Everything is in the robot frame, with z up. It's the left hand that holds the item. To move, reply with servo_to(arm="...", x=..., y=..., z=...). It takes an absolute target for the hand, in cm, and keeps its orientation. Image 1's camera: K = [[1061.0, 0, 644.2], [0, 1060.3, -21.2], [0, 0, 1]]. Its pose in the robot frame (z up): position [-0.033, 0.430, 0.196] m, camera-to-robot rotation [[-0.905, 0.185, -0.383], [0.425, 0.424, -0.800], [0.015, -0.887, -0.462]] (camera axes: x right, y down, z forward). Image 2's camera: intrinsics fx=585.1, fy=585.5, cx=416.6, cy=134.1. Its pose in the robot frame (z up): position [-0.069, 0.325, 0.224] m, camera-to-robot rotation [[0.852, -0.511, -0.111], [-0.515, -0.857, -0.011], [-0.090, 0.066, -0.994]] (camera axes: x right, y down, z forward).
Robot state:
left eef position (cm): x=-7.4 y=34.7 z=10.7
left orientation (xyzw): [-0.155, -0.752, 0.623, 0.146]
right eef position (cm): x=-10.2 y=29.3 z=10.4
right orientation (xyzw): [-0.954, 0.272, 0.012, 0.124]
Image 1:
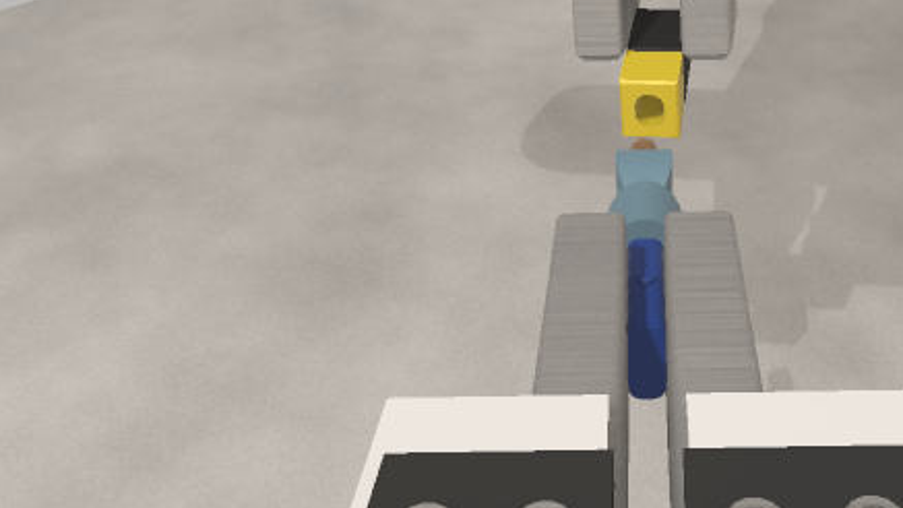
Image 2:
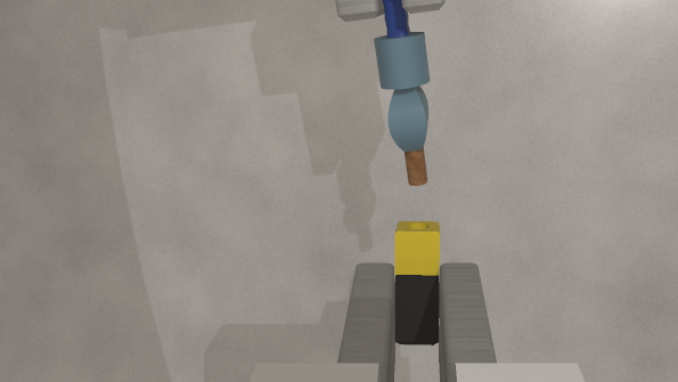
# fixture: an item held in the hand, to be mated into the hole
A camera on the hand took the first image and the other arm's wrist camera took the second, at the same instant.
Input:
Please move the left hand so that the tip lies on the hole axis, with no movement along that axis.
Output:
servo_to(arm="left", x=-7.4, y=34.7, z=10.9)
